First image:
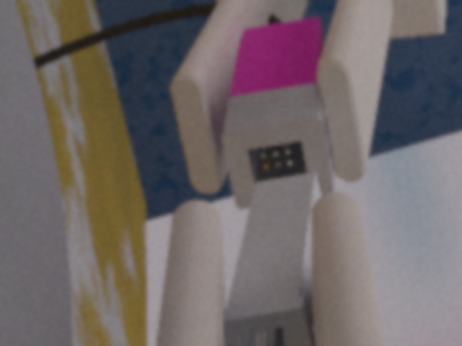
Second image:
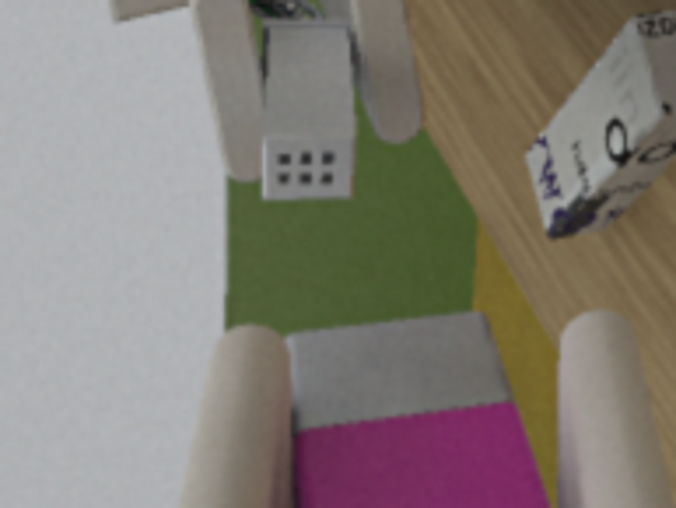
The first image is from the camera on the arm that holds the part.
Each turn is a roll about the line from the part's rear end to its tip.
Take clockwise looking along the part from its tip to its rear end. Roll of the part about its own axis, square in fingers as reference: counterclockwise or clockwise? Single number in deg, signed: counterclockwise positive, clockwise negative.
-12

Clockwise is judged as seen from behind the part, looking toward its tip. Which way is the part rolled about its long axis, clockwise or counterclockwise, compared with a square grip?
counterclockwise

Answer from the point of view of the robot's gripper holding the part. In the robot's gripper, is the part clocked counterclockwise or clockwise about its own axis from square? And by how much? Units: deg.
counterclockwise, 12°

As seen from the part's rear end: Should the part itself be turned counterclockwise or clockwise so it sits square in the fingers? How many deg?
clockwise, 12°

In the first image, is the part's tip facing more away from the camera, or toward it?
away
